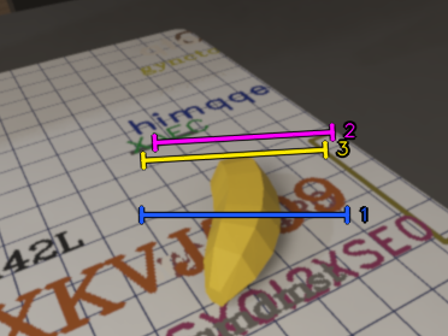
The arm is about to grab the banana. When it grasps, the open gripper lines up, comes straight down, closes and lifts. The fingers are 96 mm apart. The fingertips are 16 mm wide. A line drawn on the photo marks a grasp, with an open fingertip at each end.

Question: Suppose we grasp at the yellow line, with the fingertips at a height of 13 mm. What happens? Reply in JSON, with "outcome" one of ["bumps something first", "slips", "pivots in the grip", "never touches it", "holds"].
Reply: {"outcome": "slips"}
